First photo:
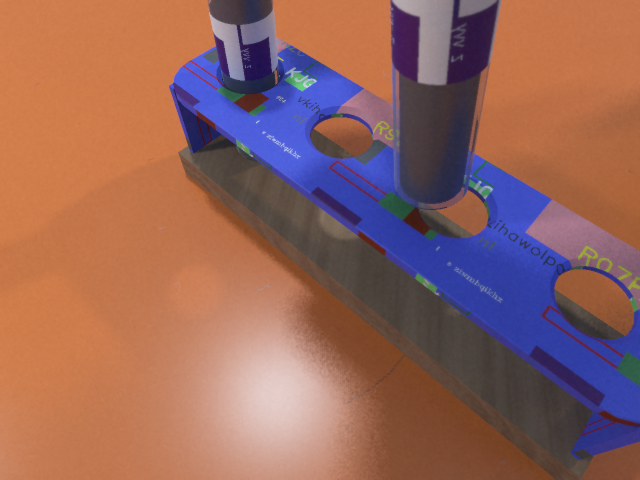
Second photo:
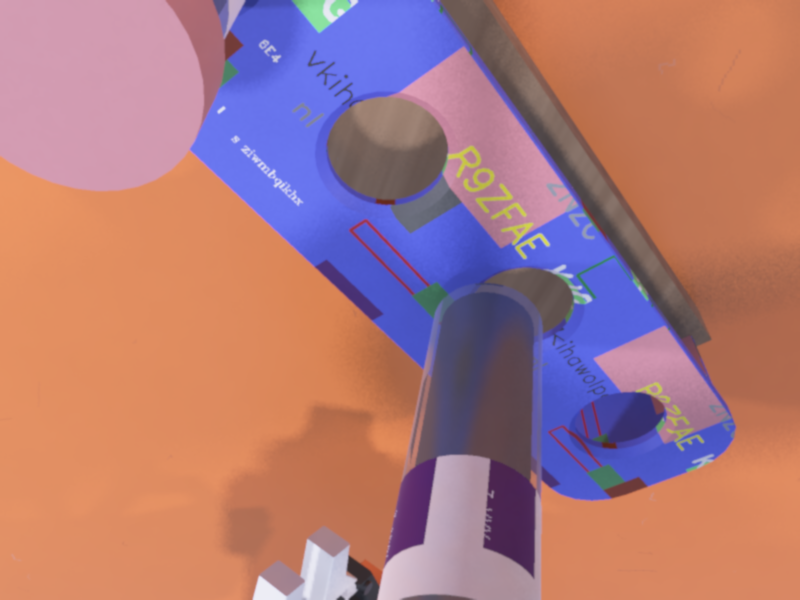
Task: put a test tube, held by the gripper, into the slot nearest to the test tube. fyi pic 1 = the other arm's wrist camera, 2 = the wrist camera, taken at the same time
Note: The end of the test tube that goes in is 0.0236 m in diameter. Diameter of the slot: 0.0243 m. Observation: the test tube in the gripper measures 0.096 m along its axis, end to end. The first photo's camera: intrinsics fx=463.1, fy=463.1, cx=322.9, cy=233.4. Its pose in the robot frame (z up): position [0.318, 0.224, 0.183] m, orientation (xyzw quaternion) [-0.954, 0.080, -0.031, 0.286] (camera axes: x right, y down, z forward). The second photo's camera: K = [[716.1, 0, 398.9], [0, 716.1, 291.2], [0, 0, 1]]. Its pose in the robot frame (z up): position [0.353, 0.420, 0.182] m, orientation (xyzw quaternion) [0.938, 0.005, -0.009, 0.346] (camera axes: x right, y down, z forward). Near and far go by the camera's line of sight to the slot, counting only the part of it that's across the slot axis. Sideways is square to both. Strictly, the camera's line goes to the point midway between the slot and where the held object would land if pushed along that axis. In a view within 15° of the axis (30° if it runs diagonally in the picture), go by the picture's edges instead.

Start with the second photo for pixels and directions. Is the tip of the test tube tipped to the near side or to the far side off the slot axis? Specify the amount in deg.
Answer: far side, 5°
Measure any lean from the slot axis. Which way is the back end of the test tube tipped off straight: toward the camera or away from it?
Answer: The back end is tipped toward the camera.
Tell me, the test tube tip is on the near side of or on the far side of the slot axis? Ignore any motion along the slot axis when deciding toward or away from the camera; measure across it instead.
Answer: near side
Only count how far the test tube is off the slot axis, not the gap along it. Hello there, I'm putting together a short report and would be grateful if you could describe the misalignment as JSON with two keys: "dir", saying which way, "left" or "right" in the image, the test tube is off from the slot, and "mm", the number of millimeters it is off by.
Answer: {"dir": "left", "mm": 8.1}
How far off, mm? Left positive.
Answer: 8.1 mm
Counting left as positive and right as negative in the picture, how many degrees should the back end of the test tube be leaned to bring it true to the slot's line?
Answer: -7°
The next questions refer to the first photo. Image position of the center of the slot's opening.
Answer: (455, 204)
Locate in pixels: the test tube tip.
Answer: (430, 183)
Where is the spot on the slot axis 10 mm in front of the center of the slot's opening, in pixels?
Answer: (463, 186)
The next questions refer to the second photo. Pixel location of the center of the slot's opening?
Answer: (522, 313)
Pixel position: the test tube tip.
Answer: (487, 323)
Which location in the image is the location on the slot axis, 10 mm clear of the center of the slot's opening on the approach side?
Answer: (527, 344)
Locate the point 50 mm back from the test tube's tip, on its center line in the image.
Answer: (467, 514)
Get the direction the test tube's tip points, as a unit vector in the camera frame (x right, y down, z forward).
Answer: [0.16, -0.59, 0.79]
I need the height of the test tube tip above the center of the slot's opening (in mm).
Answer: 8.1 mm
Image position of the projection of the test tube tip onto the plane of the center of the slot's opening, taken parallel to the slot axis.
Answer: (485, 299)
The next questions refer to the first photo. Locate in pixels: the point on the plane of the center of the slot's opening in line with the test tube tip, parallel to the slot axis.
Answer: (426, 198)
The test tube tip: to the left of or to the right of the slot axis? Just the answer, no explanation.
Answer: left
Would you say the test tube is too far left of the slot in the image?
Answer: Yes
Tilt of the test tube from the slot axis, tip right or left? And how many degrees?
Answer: right, 9°
